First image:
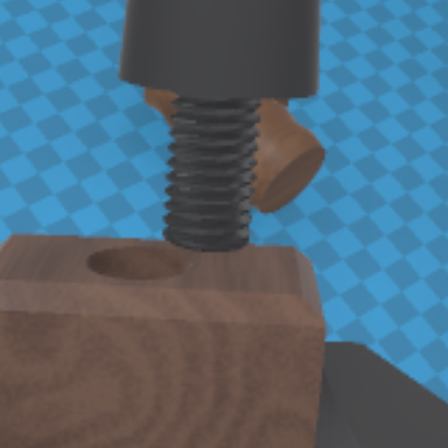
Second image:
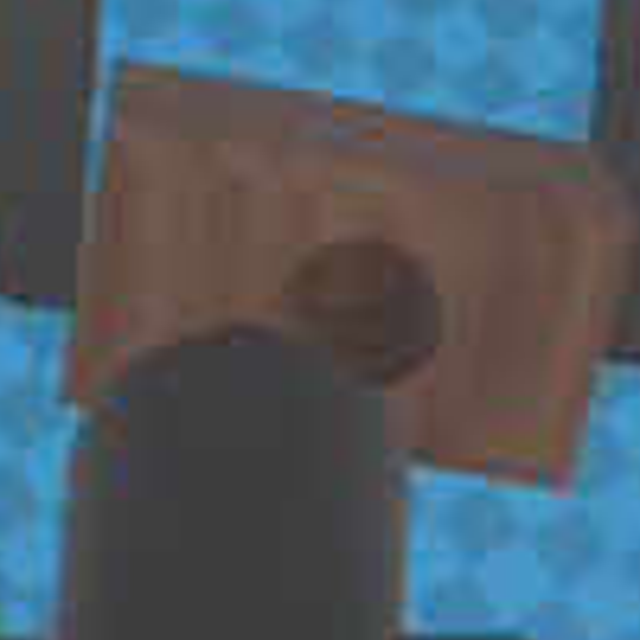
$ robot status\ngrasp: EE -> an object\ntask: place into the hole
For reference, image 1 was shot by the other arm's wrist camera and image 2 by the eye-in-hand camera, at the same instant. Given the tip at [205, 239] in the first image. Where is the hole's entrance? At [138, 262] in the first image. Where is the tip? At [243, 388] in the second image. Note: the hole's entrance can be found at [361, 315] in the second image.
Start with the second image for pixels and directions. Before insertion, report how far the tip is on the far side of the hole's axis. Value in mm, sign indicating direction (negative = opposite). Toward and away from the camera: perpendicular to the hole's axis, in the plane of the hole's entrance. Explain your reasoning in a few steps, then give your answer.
The second image: tip at [243, 388], hole at [361, 315]
The first image: tip at [205, 239], hole at [138, 262]
Let g be the gap along the axis, d the offset away from the second image's camera, and s the offset to the right in the second image
s ≈ -8.4 mm
In the second image it looks 3.4 mm out along the axis: 0.34 g + 0.94 d + 0.07 s = 3.4
In the first image it looks 2.7 mm out along the axis: 0.95 g + 0.31 d - 0.07 s = 2.7
Solving: g = 1.0 mm, d = 3.9 mm
Answer: 3.9
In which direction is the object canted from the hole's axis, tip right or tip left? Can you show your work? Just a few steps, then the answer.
Tip at [243, 388]
30 mm back along its center line: [230, 584]
If it were straight, that would be at [251, 585]
The difference has a component of 20.4 px left
At about 17.8 px/mm, that's 20.4 / 17.8 = 1.1 mm
Its back end leans asin(1.1 / 30) = 2° that way, so its tip points right
Answer: Right
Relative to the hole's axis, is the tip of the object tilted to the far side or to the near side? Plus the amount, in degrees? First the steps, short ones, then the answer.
Tip at [243, 388]
30 mm back along its center line: [230, 584]
If it were straight, that would be at [251, 585]
The difference has a component of 2.8 px to the near side
At about 15.97 px/mm, that's 2.8 / 15.97 = 0.2 mm
Its back end leans asin(0.2 / 30) = 0° that way
Answer: 0°
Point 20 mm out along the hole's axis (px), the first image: [141, 73]
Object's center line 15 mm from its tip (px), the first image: [216, 105]
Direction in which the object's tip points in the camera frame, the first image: [-0.05, 0.93, 0.36]
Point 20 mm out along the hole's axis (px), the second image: [381, 429]
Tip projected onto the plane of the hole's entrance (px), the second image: [243, 382]
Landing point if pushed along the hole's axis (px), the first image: [205, 248]
